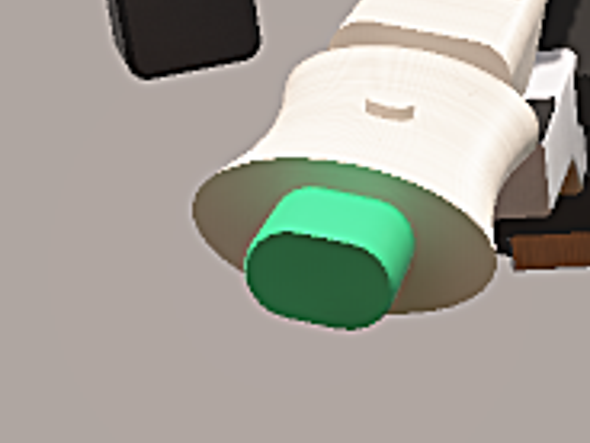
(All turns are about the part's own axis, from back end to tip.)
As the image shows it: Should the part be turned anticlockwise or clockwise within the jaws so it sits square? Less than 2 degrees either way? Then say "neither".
anticlockwise
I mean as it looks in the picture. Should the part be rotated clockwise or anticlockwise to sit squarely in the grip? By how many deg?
anticlockwise, 16.3 degrees
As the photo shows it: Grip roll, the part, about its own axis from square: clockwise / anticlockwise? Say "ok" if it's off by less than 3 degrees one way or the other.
clockwise
